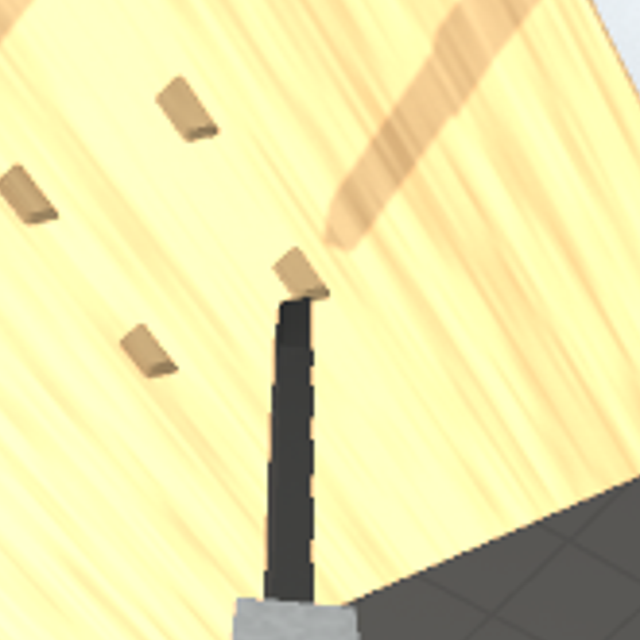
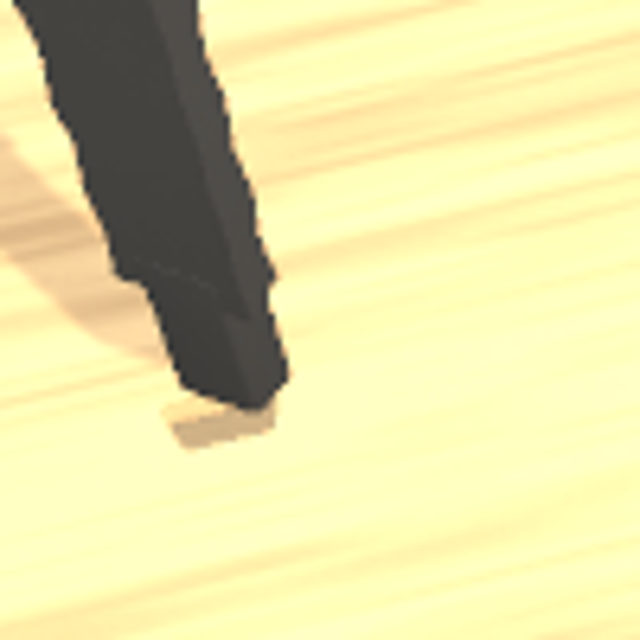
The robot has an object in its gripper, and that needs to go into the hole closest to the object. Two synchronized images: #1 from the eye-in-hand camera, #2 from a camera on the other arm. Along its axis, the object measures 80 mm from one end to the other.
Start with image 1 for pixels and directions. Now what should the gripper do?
Turn the object 37 deg counterclockwise, as seen from its tail end. Move the object 1 mm right and 2 mm closer to the camera. Then slide it straight in.
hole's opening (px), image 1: [300, 278]
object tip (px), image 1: [292, 322]
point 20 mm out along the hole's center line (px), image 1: [300, 380]
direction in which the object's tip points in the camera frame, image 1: [-0.04, -0.56, 0.83]
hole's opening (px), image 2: [222, 414]
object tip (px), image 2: [230, 380]
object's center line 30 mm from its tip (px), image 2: [141, 109]
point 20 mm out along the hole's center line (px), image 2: [174, 247]
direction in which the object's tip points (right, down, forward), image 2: [0.03, 0.45, 0.89]
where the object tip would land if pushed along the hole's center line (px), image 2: [244, 431]
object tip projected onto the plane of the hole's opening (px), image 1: [292, 291]
